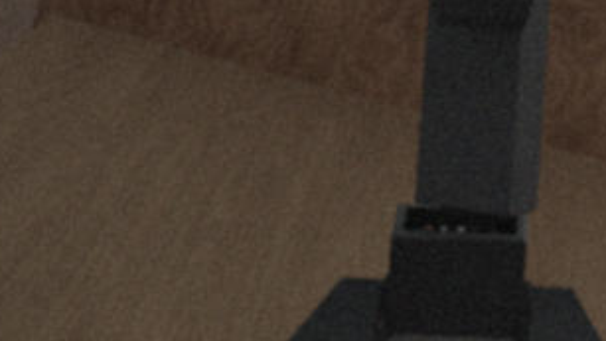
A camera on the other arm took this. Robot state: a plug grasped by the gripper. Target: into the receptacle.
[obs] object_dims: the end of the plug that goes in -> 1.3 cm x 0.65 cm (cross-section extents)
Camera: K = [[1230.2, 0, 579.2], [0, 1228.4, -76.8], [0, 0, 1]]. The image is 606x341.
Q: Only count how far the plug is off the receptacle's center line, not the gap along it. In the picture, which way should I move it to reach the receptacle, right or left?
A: left
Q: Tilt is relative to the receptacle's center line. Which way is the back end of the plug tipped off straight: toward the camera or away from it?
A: The back end is tipped away from the camera.
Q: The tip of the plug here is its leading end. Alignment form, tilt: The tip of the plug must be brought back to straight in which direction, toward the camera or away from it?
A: The tip must be brought back 14.9° away from the camera.
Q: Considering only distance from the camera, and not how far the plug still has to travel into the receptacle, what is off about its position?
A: It is too close to the camera
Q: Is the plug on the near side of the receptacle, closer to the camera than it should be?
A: Yes
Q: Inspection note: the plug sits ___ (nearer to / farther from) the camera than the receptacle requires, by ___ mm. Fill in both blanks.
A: Nearer to, 4.5 mm
